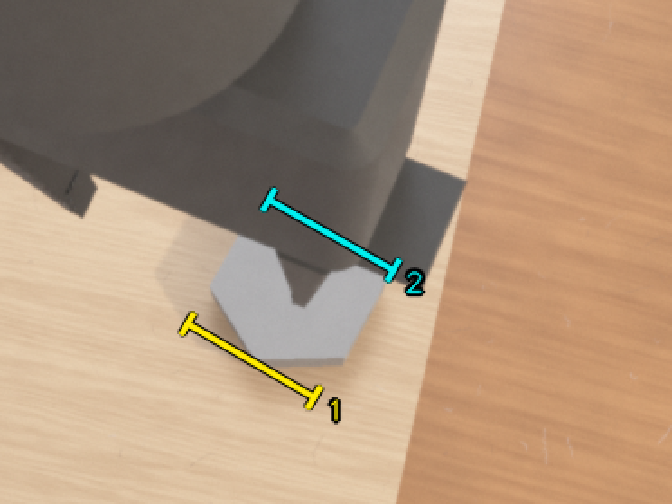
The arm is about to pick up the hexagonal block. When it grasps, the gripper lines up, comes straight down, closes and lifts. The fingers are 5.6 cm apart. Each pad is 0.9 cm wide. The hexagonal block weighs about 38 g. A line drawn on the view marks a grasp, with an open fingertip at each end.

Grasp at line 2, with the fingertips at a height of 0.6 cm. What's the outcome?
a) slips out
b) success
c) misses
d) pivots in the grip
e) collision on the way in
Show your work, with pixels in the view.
Open fingertips: (269, 199) and (393, 270)
Way in: clear.
The fingers overlap it by 0.9 cm from their tips.
They meet a corner or a slope.
That's too steep for friction to hold.
Answer: a
